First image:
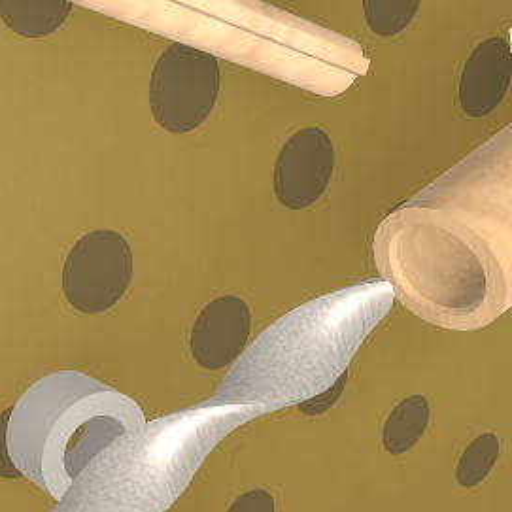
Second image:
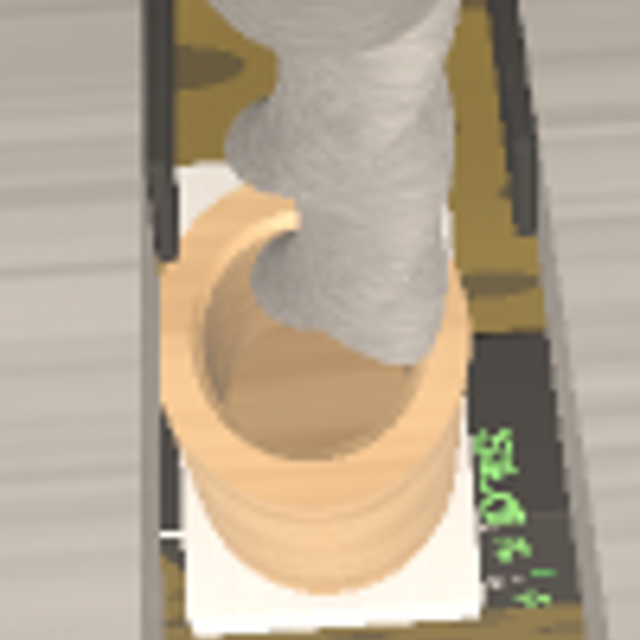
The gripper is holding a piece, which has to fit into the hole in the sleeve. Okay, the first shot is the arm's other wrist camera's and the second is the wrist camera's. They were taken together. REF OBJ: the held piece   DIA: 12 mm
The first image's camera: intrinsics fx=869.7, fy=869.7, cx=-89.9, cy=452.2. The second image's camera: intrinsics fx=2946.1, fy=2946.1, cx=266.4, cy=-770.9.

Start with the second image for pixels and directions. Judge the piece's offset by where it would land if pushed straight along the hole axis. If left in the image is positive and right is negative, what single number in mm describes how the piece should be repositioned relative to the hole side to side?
+3 mm
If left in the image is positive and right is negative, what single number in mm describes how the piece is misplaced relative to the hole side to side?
-3 mm
